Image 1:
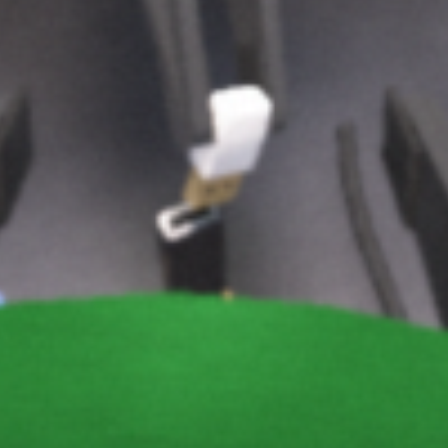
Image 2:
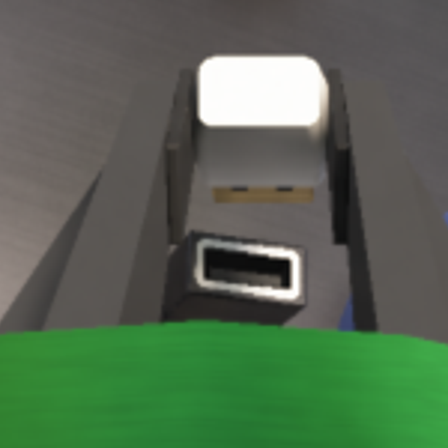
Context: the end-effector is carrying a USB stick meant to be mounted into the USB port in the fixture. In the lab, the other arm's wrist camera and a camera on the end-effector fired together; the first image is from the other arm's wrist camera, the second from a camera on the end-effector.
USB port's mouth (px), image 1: [189, 216]
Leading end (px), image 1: [208, 198]
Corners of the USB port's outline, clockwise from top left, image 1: [163, 218], [206, 199], [214, 213], [171, 233]
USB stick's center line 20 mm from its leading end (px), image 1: [229, 137]
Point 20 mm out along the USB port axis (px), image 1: [185, 173]
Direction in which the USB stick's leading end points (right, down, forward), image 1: [-0.25, 0.74, 0.62]
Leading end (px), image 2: [263, 185]
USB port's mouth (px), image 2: [248, 268]
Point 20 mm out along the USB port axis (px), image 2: [305, 212]
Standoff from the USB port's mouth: 14.1 mm
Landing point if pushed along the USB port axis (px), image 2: [225, 227]
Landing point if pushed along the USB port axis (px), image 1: [210, 227]
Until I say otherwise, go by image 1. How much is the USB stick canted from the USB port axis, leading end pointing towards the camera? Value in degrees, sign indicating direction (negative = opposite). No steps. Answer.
14.5
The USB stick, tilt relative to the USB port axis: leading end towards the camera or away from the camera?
Towards
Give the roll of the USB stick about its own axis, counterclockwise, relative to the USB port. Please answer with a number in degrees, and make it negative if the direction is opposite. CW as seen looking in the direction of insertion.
1.1
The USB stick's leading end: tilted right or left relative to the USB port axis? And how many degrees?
Left, 16.3°
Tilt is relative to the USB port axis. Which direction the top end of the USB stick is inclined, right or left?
It is inclined to the right.
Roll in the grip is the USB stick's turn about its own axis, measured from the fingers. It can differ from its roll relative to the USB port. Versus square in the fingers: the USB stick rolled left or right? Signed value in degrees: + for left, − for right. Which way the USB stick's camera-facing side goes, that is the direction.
0.0
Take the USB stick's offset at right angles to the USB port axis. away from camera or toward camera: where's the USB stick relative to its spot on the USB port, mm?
toward camera, 3.7 mm
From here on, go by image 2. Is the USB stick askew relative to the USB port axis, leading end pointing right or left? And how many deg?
Right, 20.7°
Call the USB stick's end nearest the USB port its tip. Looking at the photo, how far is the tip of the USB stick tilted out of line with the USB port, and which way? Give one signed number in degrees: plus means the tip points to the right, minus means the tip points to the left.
20.7°
